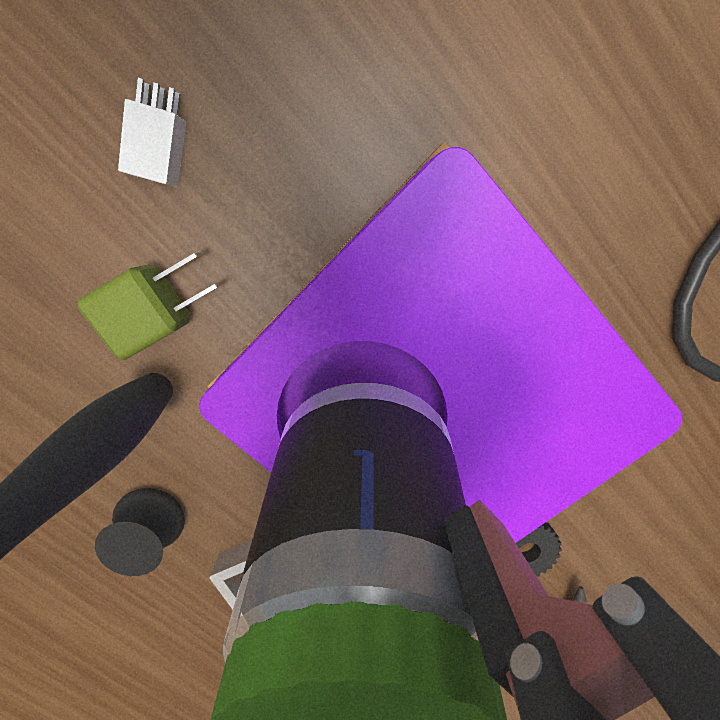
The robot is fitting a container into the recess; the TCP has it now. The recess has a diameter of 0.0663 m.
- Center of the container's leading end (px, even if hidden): [365, 449]
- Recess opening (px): [361, 422]
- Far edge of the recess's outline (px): [362, 492]
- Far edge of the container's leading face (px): [365, 502]
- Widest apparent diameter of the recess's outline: 170 px
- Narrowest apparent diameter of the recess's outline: 151 px
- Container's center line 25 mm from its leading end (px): [364, 506]
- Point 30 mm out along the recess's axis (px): [361, 467]
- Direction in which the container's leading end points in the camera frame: [0.03, -0.51, 0.86]
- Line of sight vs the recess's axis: 28 deg
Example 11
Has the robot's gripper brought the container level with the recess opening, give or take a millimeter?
No
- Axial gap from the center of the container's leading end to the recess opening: 17 mm
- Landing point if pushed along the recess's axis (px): [365, 426]
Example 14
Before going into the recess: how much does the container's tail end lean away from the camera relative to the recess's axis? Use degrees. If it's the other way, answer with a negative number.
+11
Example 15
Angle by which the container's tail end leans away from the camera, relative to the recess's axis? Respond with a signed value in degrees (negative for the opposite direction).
+11
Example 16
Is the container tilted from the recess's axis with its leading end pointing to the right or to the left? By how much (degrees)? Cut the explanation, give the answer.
1 deg right
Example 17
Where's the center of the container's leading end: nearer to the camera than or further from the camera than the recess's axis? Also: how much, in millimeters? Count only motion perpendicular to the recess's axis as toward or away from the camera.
2 mm further
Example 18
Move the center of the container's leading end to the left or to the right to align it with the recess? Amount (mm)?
1 mm left
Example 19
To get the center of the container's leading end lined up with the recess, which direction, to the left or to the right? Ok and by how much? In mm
1 mm left
